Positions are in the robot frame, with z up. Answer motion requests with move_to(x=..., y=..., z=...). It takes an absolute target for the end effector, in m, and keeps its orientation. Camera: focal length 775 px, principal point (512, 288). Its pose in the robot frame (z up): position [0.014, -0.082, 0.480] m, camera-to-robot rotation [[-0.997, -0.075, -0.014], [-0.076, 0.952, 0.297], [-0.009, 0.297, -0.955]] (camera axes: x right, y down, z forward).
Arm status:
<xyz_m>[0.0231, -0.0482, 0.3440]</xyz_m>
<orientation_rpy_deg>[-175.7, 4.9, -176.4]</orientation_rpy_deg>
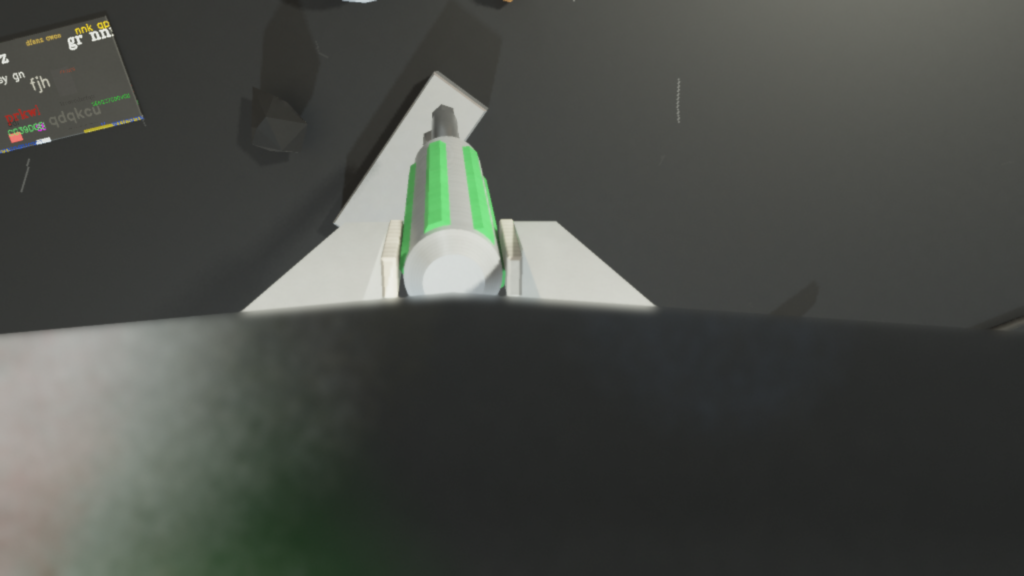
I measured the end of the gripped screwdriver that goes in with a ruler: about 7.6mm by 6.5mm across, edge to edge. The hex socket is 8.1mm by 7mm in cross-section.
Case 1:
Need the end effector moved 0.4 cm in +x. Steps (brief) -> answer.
Now at [0.0231, -0.0482, 0.3440]
Move by [0.0040, 0.0000, 0.0000]
x: 0.0231 + 0.0040 = 0.0271
y: -0.0482 + 0.0000 = -0.0482
z: 0.3440 + 0.0000 = 0.3440
So: move_to(x=0.0271, y=-0.0482, z=0.3440)
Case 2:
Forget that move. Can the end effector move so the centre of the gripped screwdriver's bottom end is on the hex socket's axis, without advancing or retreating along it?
move_to(x=0.0310, y=-0.0350, z=0.3440)
